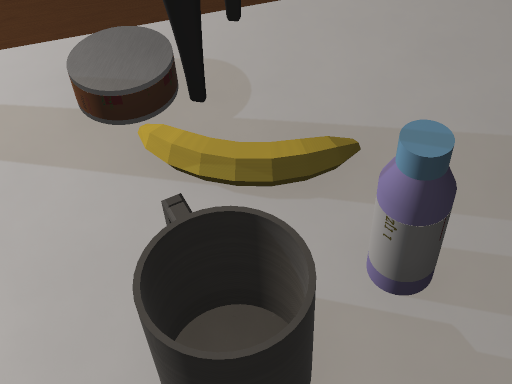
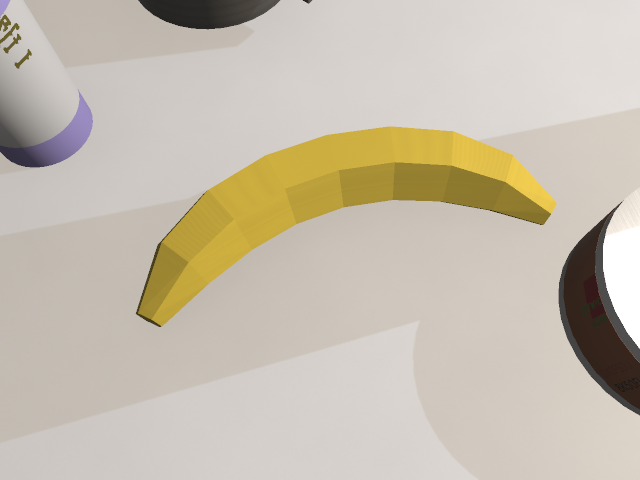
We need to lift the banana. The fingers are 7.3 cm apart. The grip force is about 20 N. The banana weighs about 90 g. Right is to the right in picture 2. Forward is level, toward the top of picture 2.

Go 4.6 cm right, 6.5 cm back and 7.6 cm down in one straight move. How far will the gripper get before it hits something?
All the way
